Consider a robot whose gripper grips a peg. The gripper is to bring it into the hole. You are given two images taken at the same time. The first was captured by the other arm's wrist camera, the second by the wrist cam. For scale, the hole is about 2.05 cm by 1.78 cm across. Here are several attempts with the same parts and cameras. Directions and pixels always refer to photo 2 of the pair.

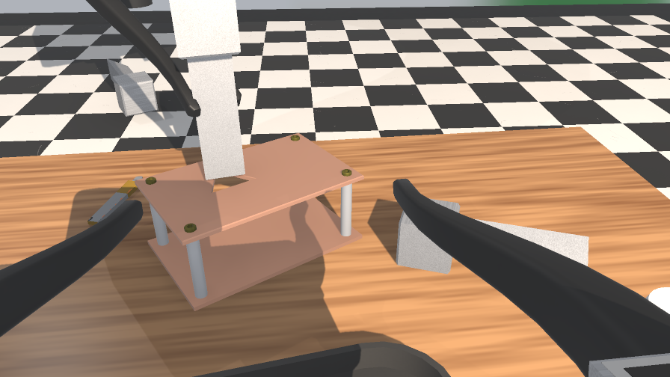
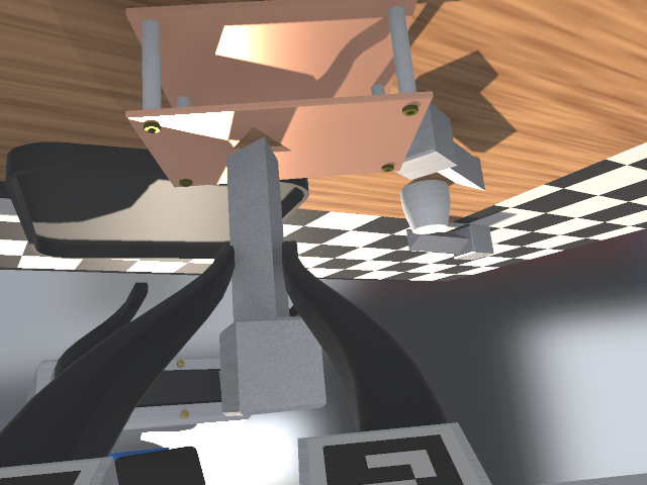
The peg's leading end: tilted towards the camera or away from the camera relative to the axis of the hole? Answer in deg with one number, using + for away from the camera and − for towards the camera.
2
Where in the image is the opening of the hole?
[257, 145]
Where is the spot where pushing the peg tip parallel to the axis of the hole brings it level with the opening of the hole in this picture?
[255, 142]
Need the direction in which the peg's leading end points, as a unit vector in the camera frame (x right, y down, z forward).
[-0.09, -0.96, 0.28]

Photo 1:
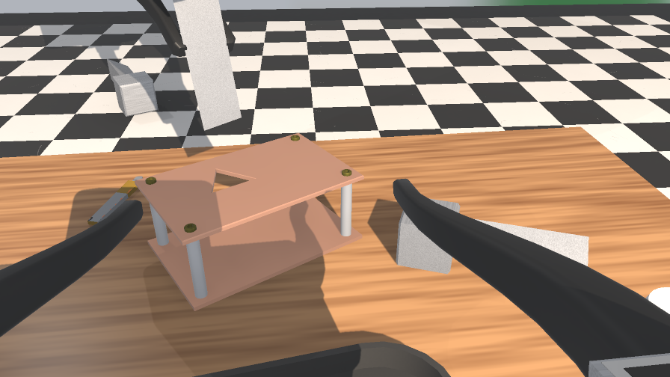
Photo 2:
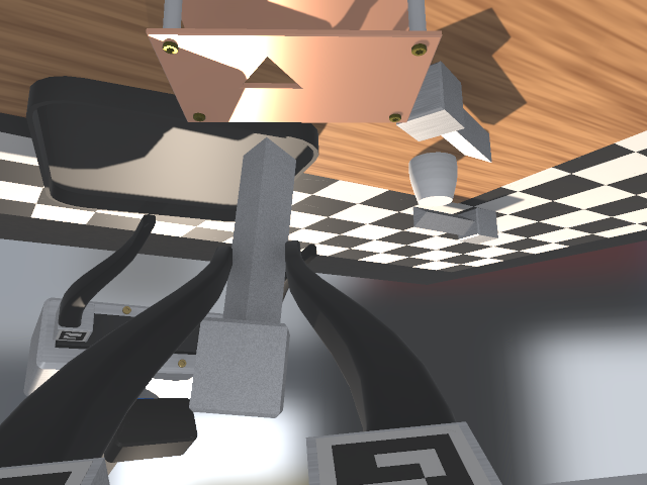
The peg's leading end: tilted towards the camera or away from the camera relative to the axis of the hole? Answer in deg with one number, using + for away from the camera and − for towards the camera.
1
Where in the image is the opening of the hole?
[270, 78]
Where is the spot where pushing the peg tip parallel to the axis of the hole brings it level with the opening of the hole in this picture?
[269, 73]
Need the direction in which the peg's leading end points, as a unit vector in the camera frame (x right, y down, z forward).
[0.08, -0.96, 0.26]

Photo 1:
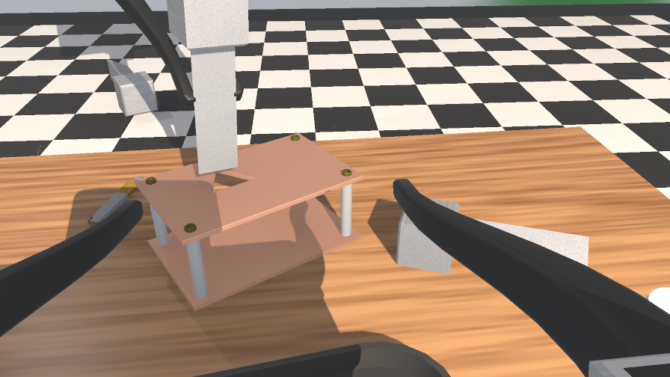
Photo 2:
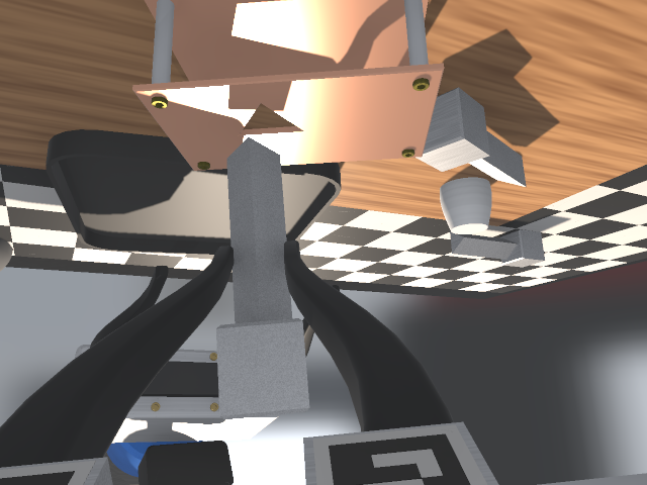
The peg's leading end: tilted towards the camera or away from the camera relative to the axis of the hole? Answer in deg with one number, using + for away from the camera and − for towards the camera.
-2
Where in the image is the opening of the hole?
[268, 124]
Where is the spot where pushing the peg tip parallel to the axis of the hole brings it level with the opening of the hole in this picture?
[252, 125]
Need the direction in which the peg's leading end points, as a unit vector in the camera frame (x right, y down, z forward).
[-0.09, -0.97, 0.24]
